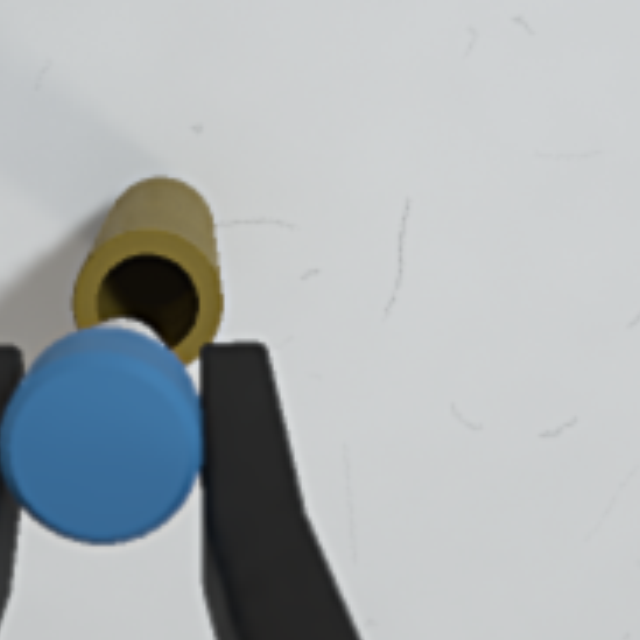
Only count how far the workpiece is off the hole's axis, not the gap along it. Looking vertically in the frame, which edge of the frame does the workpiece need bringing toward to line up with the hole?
The top edge
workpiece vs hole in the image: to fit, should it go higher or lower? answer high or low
high
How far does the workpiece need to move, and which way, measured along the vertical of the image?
2 mm toward the top
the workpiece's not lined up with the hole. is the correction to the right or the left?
to the right
